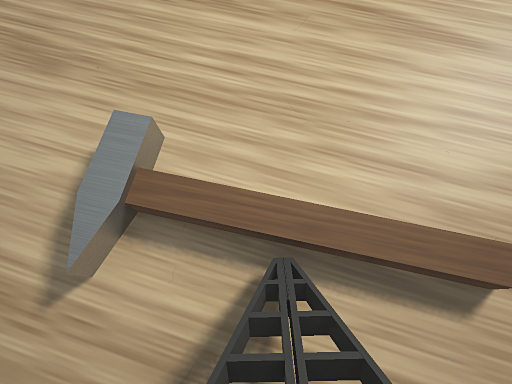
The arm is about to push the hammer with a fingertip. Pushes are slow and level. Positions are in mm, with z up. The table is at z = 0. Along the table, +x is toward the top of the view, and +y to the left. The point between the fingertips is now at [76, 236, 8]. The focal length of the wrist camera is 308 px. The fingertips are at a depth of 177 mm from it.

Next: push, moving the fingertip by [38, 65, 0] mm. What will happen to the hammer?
It slides, and turns counterclockwise by about 15° (seen from above).

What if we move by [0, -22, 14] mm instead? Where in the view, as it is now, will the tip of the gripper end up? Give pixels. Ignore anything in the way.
[325, 263]

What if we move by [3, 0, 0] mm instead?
[282, 260]

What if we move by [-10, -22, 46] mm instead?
[341, 278]

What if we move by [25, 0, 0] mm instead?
[281, 222]
